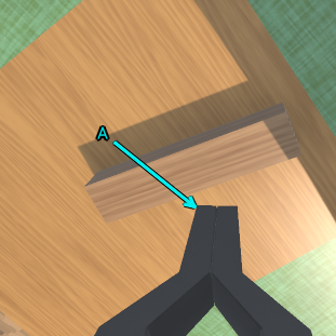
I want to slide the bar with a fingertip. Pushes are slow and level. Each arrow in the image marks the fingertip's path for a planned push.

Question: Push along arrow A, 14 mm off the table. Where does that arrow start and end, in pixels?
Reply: From (115, 142) to (194, 206)

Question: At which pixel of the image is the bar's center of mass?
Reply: (193, 163)

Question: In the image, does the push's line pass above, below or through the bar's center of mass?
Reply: Below it

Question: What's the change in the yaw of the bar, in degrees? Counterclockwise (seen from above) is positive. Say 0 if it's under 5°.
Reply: 45
